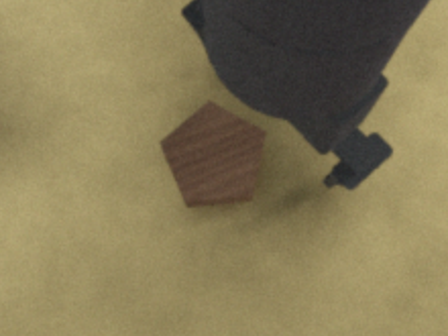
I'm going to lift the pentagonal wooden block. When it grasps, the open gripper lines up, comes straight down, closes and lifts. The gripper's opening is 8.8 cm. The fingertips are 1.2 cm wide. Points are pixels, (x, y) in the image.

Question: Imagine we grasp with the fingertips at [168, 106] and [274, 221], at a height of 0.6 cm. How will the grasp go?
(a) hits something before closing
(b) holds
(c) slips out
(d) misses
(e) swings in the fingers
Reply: b
